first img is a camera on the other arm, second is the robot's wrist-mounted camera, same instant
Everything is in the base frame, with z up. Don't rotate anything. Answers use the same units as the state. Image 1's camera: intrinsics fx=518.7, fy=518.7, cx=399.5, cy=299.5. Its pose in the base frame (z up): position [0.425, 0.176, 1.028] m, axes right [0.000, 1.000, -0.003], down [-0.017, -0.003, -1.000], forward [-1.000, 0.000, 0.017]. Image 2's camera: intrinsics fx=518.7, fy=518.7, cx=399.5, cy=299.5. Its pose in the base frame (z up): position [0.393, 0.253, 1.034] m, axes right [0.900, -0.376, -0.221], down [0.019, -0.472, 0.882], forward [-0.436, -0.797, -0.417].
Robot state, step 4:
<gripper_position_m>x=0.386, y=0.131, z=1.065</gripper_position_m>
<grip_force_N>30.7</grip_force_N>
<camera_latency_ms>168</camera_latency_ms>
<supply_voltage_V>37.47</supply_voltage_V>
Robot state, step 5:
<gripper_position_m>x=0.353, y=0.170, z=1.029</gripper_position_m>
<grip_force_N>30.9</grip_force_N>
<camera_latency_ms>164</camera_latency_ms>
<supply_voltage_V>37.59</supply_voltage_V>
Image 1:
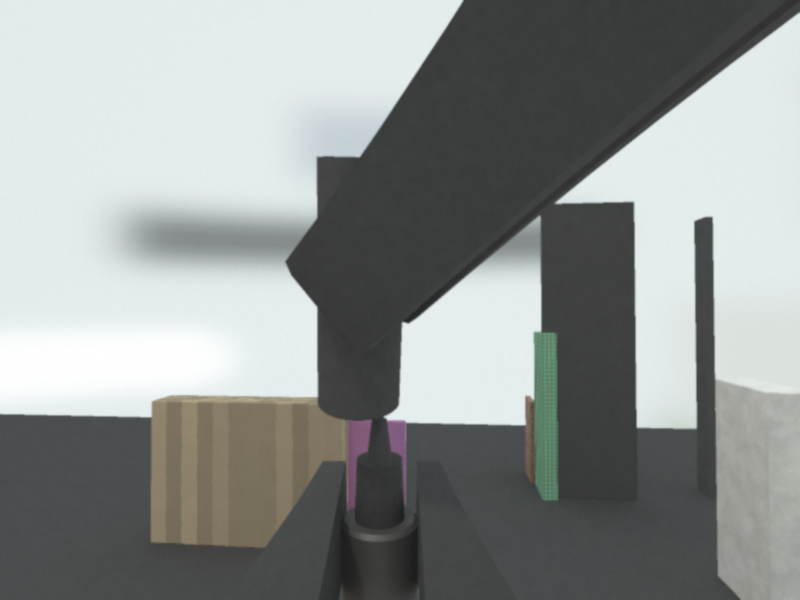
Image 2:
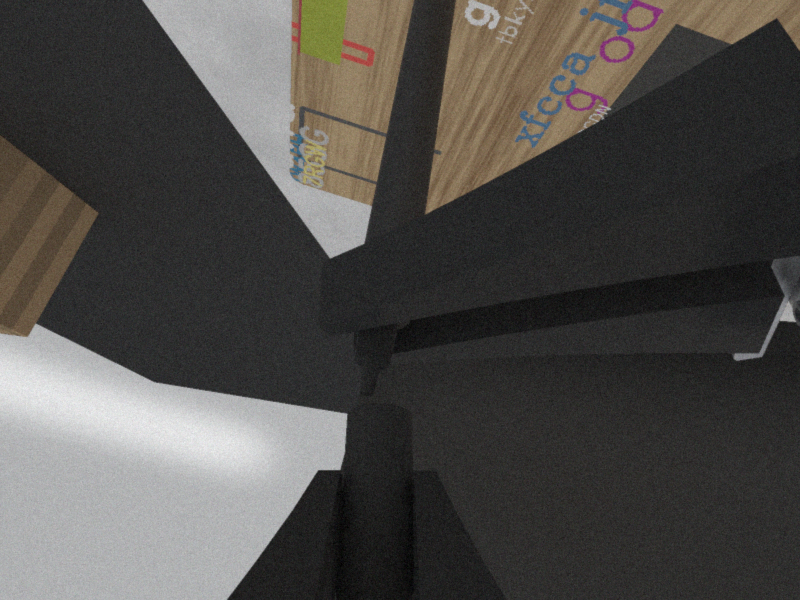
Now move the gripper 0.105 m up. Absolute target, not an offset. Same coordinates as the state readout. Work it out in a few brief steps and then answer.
Now at x=0.353, y=0.170, z=1.029
Move by x=0.000, y=0.000, z=0.105
x: 0.353 + 0.000 = 0.353
y: 0.170 + 0.000 = 0.170
z: 1.029 + 0.105 = 1.134
Answer: x=0.353, y=0.170, z=1.134
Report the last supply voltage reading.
37.59 V
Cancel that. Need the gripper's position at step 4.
x=0.386, y=0.131, z=1.065
